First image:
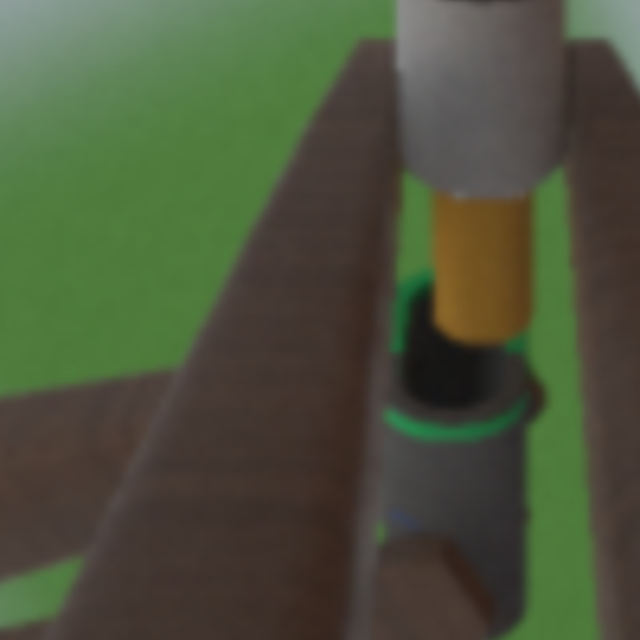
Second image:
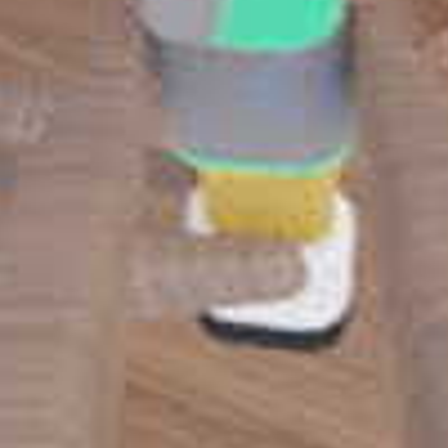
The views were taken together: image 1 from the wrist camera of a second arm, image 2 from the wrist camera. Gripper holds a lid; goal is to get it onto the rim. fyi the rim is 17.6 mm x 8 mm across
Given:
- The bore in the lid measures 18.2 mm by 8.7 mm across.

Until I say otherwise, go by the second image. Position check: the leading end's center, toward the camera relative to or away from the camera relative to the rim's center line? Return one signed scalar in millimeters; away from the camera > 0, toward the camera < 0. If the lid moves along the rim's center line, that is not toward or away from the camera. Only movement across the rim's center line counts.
-2.6

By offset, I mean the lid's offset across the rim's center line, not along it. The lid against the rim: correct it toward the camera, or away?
away

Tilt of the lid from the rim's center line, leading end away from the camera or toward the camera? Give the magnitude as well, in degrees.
toward, 1°
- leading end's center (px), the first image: [454, 340]

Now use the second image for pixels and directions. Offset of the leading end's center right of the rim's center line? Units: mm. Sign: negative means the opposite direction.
-0.6
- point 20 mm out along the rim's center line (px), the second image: [266, 51]

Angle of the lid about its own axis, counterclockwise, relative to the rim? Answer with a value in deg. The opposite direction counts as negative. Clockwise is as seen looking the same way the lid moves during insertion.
0
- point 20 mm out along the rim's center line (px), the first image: [486, 444]
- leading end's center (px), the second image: [262, 130]

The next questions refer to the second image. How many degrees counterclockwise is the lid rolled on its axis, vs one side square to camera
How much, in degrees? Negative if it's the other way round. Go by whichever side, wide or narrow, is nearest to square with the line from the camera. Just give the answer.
-16
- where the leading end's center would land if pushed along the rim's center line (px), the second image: [263, 165]
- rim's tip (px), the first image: [485, 270]

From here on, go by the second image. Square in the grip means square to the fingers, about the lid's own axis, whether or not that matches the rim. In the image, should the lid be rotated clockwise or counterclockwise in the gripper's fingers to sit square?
counterclockwise
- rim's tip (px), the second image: [268, 148]
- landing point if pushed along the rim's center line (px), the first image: [453, 271]

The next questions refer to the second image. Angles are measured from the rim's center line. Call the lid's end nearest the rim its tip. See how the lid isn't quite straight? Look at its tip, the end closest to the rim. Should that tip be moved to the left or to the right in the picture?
Left

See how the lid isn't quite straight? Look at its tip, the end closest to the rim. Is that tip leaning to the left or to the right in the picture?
Right
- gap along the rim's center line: 7.6 mm
